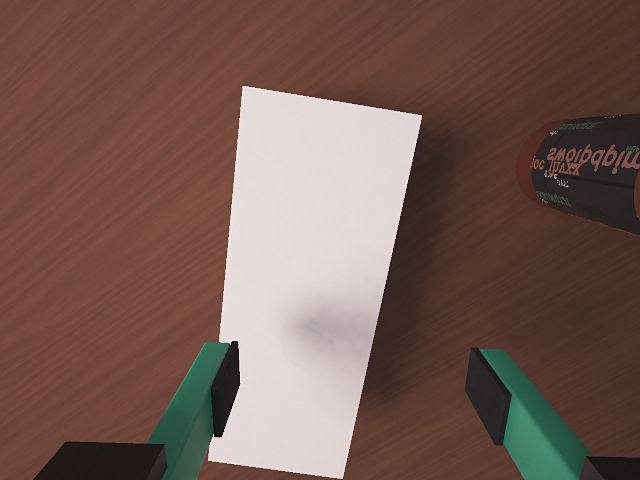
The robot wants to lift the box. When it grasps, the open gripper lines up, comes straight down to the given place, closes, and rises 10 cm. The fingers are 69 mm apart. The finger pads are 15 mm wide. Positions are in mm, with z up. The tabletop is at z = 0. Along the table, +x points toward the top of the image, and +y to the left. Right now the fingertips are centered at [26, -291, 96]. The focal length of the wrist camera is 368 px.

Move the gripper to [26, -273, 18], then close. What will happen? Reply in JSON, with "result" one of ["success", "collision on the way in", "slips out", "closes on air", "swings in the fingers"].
{"result": "success"}

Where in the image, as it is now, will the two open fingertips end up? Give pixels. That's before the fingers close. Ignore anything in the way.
[239, 271] and [374, 275]

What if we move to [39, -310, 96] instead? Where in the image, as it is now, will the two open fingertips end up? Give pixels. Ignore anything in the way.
[302, 325] and [537, 331]

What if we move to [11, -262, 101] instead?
[143, 413] and [369, 419]

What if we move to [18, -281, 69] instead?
[230, 339] and [412, 343]

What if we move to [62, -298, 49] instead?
[279, 217] and [451, 221]
